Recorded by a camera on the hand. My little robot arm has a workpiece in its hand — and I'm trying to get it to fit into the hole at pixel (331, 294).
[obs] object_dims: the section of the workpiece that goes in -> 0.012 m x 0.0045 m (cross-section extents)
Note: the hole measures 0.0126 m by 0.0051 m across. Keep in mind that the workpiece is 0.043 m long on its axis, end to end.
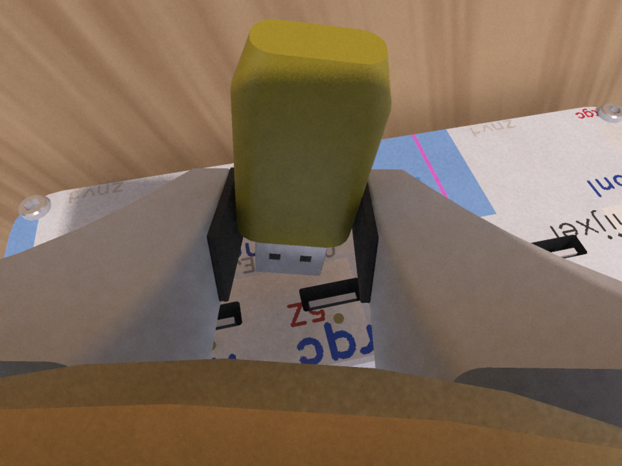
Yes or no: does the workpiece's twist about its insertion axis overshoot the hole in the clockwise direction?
Yes

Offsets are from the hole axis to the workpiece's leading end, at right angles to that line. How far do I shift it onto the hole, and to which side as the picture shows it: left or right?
8.4 mm to the right

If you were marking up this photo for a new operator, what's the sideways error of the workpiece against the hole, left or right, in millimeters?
Left, 8.4 mm

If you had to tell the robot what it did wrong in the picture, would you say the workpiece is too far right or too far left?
I'd say it's too far left.

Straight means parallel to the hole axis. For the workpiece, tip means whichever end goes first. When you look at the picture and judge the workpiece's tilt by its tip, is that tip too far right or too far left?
The tip is too far left.

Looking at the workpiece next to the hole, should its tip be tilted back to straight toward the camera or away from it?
Its tip should be tilted back away from the camera.

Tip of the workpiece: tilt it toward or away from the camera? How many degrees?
Away, 2°

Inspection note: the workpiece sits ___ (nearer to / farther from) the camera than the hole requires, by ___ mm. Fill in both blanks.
Farther from, 2.0 mm

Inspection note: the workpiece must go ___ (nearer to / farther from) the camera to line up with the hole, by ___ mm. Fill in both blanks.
Nearer to, 2.0 mm

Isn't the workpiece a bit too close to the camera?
No
